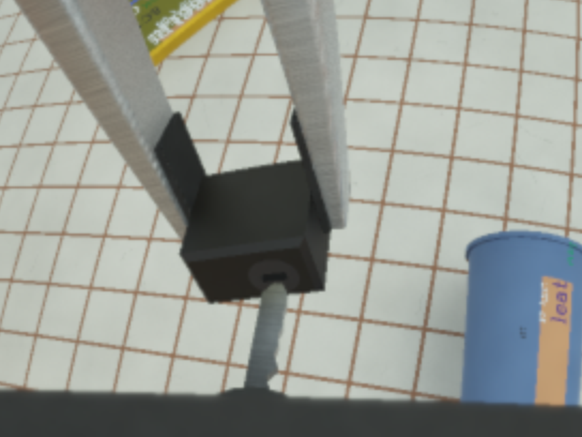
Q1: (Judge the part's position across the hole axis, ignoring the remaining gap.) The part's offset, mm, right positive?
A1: 1.3 mm
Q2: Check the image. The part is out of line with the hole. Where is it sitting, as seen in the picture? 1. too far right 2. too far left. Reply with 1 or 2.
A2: 1
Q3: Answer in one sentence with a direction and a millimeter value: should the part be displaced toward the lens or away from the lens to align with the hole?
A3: It should be displaced 5.9 mm away from the lens.
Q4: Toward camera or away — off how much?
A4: 5.9 mm toward the camera.
